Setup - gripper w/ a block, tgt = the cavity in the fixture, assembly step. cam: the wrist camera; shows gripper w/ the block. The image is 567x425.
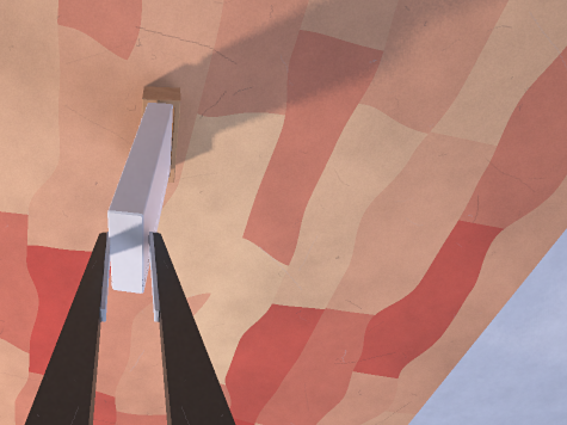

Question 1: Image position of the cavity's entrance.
(158, 143)

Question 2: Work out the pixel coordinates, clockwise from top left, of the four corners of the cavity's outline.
(146, 104), (175, 105), (169, 178), (143, 177)

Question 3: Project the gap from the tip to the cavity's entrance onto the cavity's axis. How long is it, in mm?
2.8 mm

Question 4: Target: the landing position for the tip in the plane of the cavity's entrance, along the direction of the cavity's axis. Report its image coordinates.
(159, 136)

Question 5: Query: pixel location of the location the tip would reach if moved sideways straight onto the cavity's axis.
(158, 145)

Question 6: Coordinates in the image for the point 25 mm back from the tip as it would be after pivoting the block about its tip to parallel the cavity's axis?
(158, 160)

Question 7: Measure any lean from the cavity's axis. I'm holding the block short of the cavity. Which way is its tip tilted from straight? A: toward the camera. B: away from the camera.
A

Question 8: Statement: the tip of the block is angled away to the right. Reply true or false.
true

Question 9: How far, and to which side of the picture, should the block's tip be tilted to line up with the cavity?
6.3° to the left

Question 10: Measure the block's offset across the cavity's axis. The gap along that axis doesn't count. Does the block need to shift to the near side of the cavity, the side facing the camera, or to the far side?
far

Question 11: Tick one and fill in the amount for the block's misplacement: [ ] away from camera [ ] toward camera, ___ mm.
Toward camera, 3.4 mm
